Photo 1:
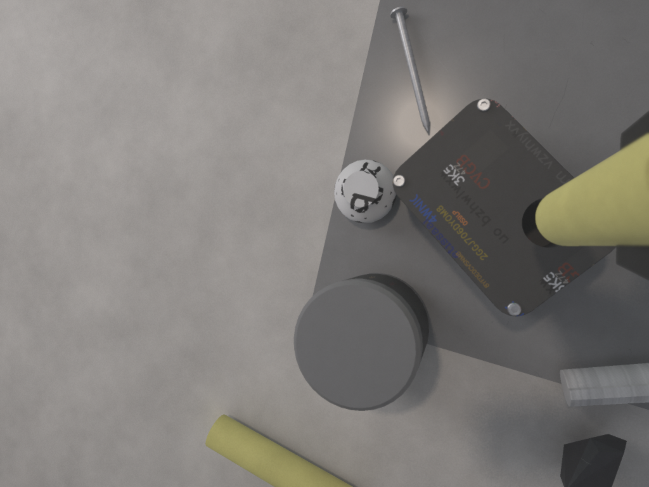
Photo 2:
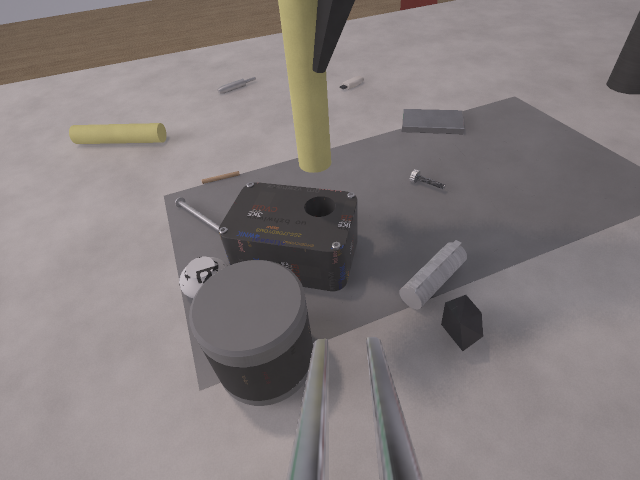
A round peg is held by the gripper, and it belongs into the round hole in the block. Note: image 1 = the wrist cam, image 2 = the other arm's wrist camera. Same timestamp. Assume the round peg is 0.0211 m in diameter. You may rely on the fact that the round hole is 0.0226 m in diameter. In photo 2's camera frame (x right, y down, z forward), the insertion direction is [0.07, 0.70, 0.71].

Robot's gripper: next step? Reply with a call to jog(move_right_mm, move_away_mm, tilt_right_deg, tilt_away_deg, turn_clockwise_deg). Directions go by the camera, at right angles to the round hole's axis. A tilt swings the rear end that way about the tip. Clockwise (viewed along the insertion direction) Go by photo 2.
jog(0.5, 0.2, 0, 0, 0)
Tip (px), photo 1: [567, 217]
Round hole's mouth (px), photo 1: [549, 222]
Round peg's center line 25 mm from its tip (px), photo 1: [585, 211]
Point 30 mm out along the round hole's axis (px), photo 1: [564, 218]
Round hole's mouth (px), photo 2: [319, 206]
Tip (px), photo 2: [315, 163]
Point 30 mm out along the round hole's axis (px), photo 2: [316, 172]
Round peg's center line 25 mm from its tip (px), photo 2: [312, 128]
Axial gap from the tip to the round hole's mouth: 37 mm
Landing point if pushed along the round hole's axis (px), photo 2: [319, 206]
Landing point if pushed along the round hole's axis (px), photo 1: [548, 222]
